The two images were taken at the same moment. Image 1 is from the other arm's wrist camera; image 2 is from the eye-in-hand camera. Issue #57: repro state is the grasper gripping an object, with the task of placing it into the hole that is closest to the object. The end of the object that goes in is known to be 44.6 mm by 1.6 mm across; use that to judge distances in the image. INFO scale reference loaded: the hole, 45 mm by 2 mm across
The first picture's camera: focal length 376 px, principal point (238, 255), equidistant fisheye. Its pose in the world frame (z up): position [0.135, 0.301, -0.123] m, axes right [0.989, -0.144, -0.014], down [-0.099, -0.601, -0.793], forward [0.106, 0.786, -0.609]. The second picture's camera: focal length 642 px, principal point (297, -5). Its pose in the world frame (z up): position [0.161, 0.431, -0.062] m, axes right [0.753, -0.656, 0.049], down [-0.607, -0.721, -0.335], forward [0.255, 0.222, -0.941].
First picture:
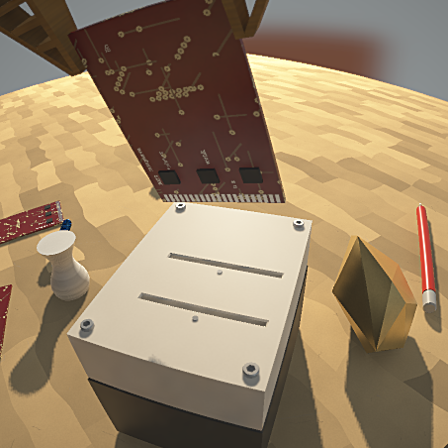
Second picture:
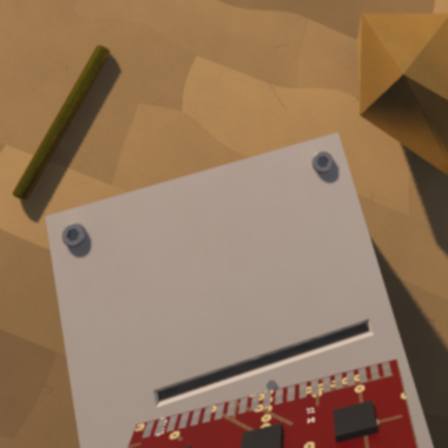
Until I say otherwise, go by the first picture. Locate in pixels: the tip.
(220, 200)

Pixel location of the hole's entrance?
(223, 264)

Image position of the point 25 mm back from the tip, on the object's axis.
(195, 143)

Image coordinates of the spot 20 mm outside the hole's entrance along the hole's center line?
(221, 219)

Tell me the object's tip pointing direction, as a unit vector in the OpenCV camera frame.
[0.26, 0.57, 0.78]

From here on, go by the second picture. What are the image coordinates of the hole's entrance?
(265, 361)

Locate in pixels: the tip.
(267, 395)

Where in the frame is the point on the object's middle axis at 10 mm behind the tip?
(263, 439)

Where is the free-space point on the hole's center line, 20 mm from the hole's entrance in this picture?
(266, 384)

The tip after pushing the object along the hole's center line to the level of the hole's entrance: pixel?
(266, 361)

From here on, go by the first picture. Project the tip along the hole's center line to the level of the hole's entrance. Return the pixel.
(223, 265)

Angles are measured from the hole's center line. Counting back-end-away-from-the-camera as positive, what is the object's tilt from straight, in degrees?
-16 degrees

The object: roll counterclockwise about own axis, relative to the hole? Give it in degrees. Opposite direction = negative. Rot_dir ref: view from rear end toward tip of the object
-1

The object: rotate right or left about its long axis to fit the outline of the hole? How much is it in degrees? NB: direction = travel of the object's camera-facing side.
1° right

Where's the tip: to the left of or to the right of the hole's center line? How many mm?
0 mm

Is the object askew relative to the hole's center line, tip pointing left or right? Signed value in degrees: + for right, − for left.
15

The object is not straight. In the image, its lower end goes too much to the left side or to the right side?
right

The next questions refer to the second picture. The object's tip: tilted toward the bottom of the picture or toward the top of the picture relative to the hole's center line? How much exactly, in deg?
21° up

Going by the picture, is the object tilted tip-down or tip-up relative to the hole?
tip-up
